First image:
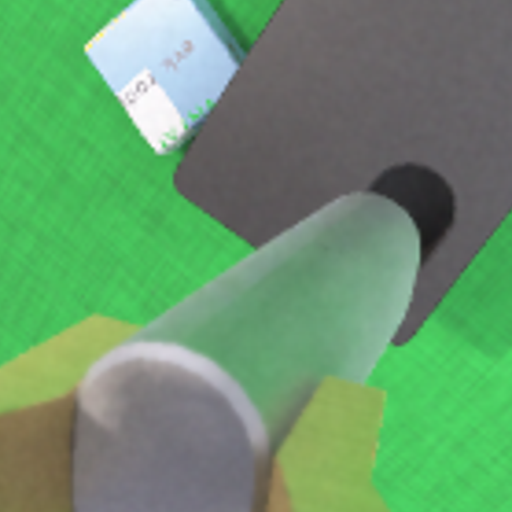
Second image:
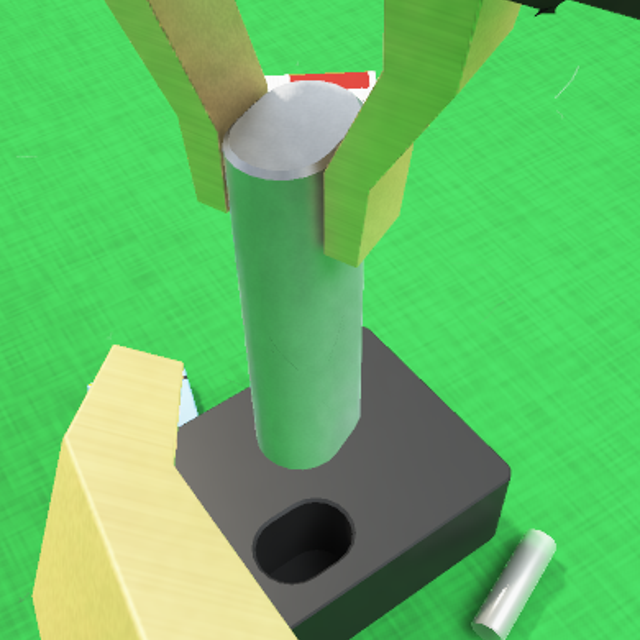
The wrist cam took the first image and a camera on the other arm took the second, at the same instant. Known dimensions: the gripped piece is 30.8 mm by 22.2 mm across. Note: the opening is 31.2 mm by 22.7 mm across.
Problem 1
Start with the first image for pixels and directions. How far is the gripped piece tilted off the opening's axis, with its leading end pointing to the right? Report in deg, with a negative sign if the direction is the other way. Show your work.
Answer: Leading end at (360, 268)
50 mm back along its center line: (283, 350)
If it were straight, that would be at (289, 357)
The difference has a component of 5.2 px to the left
At about 6.59 px/mm, that's 5.2 / 6.59 = 0.8 mm
Its tail end leans asin(0.8 / 50) = 1° that way, so its leading end points to the right
Answer: 1
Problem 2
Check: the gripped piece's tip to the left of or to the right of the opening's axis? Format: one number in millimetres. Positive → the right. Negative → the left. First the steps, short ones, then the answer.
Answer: Leading end at (360, 268), opening at (400, 222)
Gap along the axis ≈ 57.9 mm
Pushed straight in, it lands at (407, 212)
Its miss has a component of 7.3 px to the right
Scale that way ≈ 3.79 px/mm
Offset = 7.3 / 3.79 = 1.9 mm
Answer: 1.9
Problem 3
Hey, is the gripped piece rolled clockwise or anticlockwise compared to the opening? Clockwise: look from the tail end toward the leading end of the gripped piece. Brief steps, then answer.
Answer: Across its leading end, its midline runs from (313, 256) to (409, 280)
Matched to the opening, that would run from (320, 238) to (401, 297)
So it's rolled about 22° anticlockwise
Answer: anticlockwise
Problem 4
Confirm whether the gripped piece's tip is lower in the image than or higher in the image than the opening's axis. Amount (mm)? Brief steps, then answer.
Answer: Leading end at (360, 268), opening at (400, 222)
Gap along the axis ≈ 57.9 mm
Pushed straight in, it lands at (407, 212)
Its miss has a component of 10.1 px toward the top of the picture
Scale that way ≈ 3.75 px/mm
Offset = 10.1 / 3.75 = 2.7 mm
Answer: higher, 2.7 mm
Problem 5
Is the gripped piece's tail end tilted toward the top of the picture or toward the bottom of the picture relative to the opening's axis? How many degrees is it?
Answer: up, 1 degree
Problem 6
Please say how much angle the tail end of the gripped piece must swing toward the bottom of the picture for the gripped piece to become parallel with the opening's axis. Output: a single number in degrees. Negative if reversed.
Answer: 1
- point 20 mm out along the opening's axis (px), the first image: (386, 239)
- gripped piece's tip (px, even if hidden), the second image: (309, 424)
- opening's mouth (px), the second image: (303, 539)
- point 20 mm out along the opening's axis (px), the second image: (302, 506)
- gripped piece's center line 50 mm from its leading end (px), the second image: (302, 288)
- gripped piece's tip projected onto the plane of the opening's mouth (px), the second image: (312, 534)
